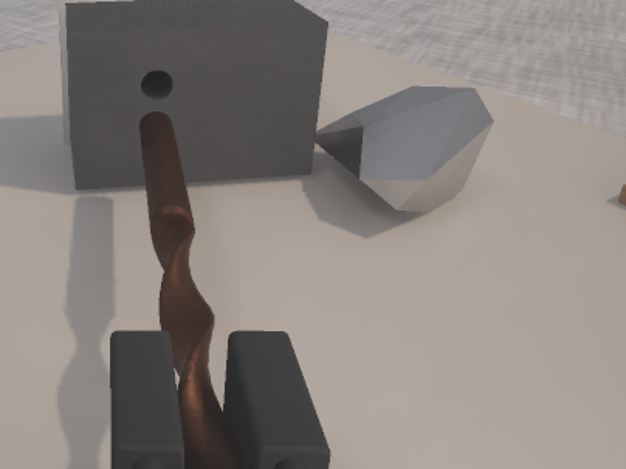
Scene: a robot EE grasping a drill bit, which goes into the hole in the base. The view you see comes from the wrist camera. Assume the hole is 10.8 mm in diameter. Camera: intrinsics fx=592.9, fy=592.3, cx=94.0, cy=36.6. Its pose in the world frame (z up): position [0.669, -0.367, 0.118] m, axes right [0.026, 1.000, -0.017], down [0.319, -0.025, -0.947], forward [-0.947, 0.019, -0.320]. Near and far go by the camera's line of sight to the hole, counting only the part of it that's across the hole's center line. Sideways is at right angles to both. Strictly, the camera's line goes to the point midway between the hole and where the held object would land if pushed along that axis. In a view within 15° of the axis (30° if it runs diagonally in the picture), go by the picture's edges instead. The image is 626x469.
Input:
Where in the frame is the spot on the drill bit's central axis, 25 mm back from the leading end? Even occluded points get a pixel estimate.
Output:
(162, 165)
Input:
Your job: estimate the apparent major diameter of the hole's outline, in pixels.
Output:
33
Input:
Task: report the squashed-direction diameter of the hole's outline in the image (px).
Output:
30
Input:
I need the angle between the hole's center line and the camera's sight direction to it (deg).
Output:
25.8
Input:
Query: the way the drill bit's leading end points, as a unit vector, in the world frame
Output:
[-1.00, 0.05, 0.00]
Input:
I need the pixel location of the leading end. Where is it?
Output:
(155, 124)
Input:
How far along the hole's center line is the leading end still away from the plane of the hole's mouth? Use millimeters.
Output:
8.4 mm
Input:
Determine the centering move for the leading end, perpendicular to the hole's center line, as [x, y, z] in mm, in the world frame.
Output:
[-0.1, 1.9, 10.0]
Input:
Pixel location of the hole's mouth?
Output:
(156, 85)
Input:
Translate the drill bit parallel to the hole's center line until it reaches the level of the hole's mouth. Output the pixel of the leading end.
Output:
(150, 113)
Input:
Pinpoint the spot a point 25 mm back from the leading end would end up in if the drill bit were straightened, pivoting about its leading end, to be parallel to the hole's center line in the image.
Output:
(172, 165)
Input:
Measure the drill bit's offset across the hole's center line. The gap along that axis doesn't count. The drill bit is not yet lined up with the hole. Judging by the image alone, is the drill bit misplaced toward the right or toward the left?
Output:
Toward the left
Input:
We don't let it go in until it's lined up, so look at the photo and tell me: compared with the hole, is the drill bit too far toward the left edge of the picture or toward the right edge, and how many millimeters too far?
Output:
Toward the left edge, 5.6 mm
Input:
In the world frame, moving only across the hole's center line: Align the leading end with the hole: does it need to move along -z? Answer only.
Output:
no
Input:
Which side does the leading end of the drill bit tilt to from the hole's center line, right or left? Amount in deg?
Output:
6.1° right
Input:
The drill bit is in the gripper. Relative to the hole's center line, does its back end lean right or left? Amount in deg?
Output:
6.1° left
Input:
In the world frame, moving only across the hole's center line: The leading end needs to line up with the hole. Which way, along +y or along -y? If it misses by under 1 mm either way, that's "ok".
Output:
+y
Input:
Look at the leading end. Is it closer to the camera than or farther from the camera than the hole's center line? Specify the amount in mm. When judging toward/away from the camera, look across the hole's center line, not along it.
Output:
8.5 mm farther
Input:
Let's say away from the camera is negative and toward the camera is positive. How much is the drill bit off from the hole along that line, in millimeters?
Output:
-8.5 mm
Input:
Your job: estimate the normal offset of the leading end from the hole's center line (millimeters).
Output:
10.2
